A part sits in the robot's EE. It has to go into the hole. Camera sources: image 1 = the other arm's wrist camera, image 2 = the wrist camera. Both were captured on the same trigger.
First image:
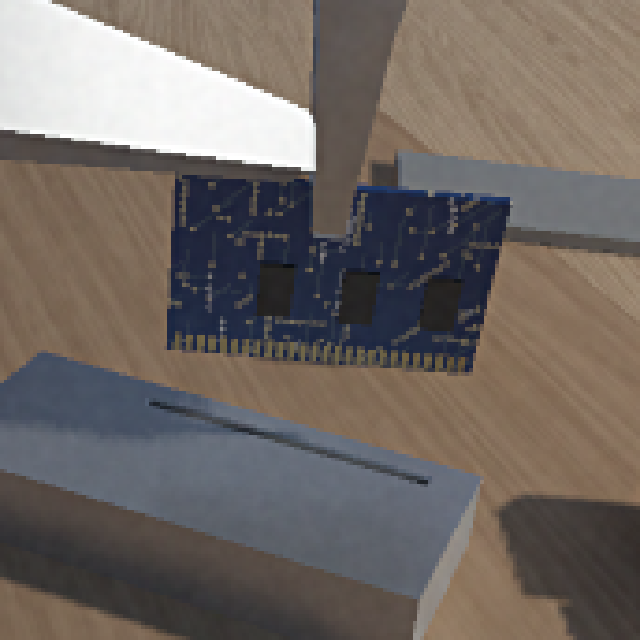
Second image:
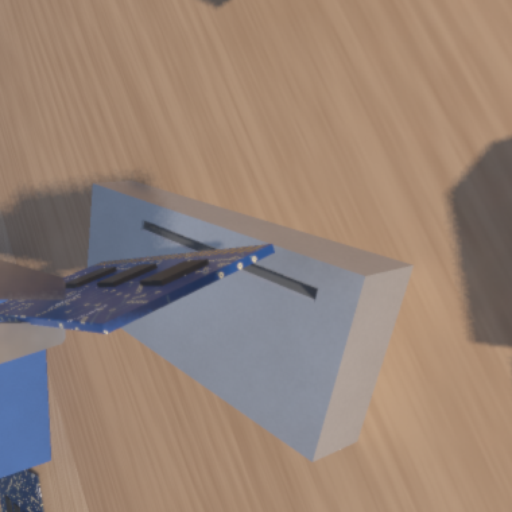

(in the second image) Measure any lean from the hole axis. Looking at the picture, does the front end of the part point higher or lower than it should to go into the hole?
higher
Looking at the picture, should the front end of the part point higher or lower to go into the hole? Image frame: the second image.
lower
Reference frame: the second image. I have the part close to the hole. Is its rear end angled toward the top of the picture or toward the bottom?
Bottom
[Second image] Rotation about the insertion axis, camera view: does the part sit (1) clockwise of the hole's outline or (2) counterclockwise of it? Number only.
2
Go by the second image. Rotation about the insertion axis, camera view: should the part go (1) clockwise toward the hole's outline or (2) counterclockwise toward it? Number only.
1
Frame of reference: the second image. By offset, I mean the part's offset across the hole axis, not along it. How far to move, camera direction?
4.4 mm away from the camera.
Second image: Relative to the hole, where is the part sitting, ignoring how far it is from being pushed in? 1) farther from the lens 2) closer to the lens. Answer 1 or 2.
2
